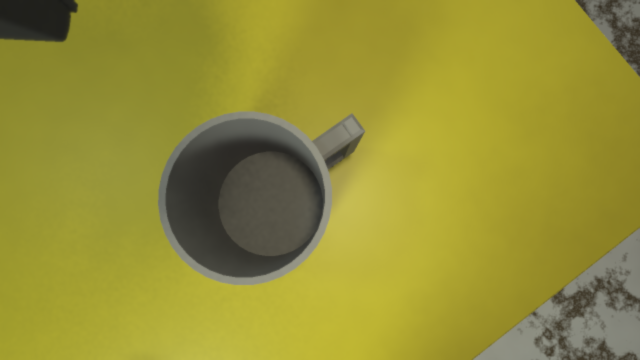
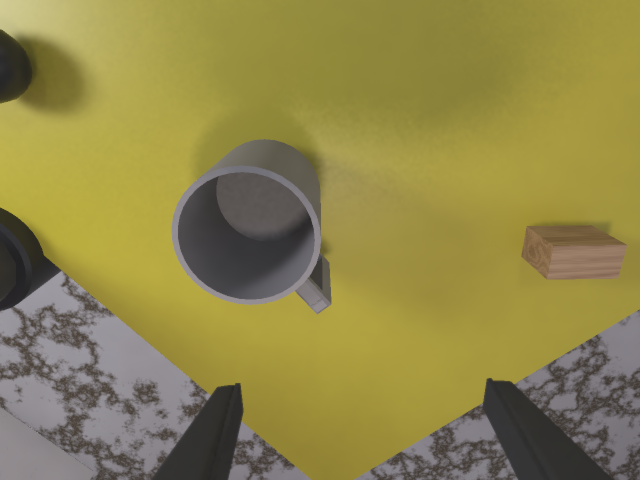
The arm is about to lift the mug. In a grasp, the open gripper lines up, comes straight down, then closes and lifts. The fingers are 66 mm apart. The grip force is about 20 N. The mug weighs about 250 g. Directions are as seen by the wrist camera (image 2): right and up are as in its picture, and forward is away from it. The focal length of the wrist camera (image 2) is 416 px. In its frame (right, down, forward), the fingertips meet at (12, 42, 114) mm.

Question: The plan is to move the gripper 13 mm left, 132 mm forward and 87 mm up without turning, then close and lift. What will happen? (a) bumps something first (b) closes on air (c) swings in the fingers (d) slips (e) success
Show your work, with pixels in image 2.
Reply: Open fingertips: (262, 165) and (374, 163)
Their height above the table: 71 mm
Way in: a finger hits the mug at (253, 174).
Answer: a

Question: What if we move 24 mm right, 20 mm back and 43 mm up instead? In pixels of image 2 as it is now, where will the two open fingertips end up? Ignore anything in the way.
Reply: (332, 237) and (625, 231)
